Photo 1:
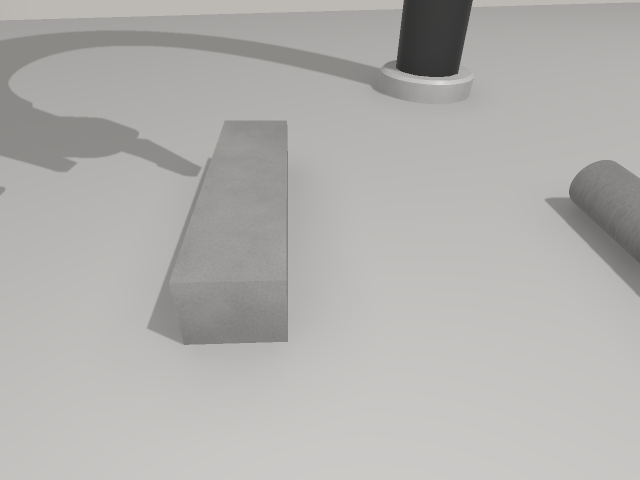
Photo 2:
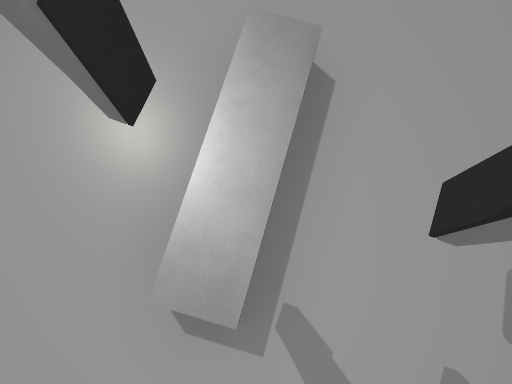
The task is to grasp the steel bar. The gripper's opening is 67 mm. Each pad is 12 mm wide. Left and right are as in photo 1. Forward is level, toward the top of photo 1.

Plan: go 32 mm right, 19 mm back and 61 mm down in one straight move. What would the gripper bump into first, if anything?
Nothing
